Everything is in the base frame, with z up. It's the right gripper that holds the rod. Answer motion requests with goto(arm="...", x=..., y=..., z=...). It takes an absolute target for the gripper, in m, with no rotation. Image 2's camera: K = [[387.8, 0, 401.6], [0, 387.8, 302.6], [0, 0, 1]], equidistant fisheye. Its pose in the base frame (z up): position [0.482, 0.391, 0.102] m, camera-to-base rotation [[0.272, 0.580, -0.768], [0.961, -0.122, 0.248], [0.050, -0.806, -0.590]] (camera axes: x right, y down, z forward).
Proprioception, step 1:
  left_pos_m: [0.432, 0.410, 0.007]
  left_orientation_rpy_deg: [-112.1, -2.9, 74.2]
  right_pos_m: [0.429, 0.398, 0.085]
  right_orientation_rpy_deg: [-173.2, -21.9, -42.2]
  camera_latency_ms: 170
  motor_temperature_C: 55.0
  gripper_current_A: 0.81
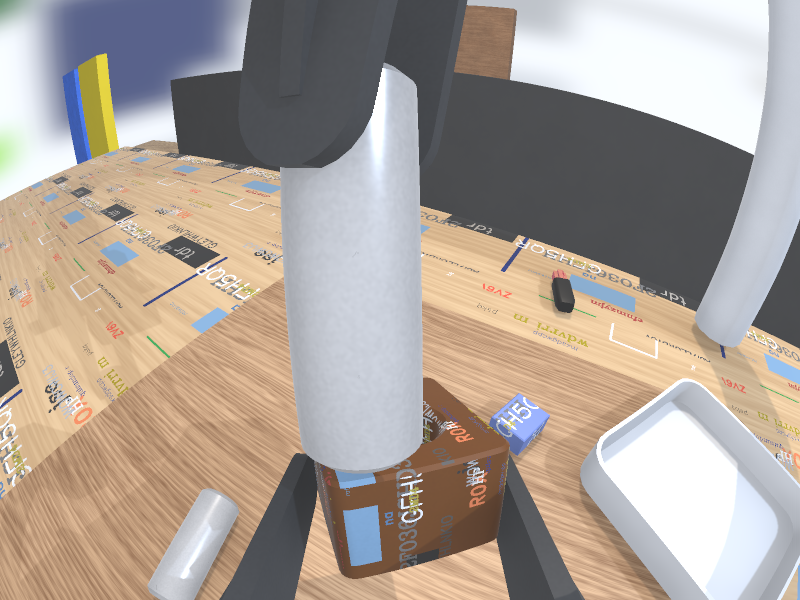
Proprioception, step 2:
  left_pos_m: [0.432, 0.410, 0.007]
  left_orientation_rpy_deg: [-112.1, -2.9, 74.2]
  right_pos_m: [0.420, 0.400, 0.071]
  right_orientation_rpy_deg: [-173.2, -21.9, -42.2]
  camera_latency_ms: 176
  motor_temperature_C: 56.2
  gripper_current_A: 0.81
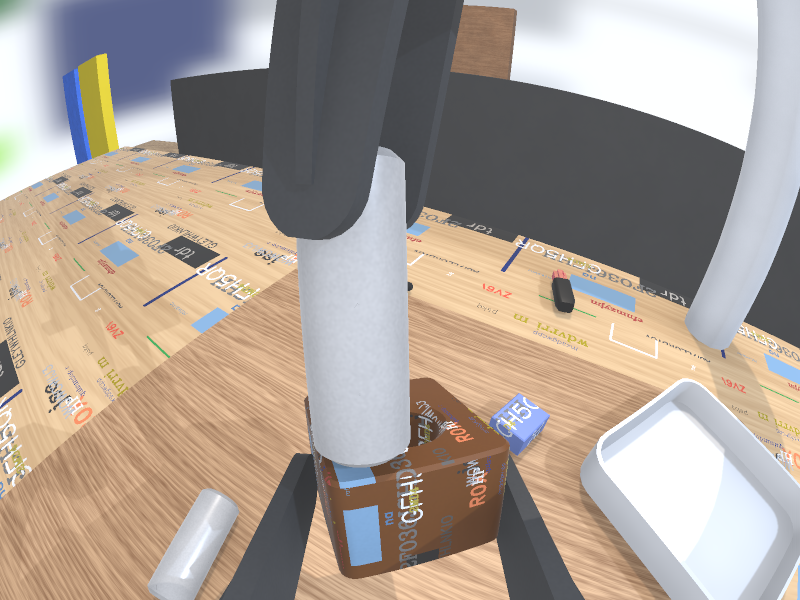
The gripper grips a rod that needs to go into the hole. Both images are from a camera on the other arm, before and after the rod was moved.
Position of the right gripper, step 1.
[0.429, 0.398, 0.085]

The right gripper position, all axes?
[0.420, 0.400, 0.071]
